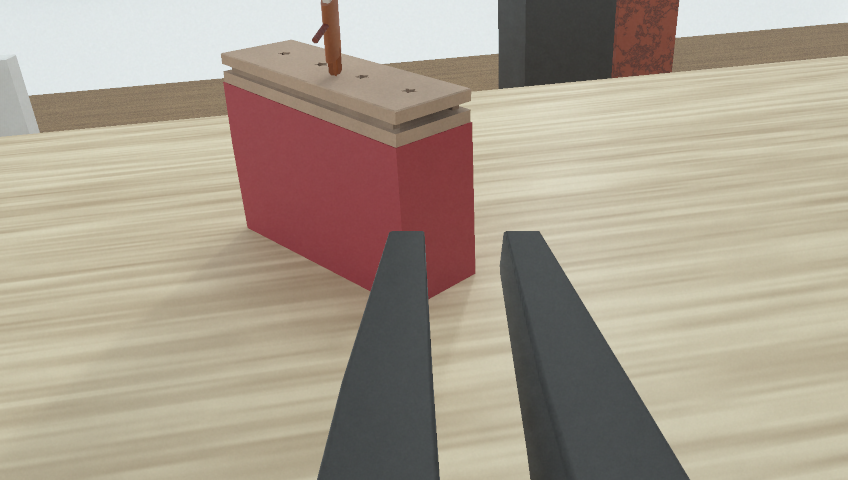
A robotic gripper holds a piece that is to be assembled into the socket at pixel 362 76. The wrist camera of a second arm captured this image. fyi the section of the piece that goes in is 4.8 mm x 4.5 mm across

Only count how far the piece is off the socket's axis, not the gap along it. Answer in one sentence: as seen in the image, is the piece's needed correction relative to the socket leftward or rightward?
Its needed correction is rightward.
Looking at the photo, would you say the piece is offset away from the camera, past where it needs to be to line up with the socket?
Yes
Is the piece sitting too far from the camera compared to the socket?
Yes
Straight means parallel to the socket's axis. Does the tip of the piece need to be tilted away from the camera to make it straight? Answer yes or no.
no
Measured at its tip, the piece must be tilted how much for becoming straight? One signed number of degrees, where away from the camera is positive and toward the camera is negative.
-17°
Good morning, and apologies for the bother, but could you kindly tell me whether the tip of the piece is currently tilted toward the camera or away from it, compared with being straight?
Away
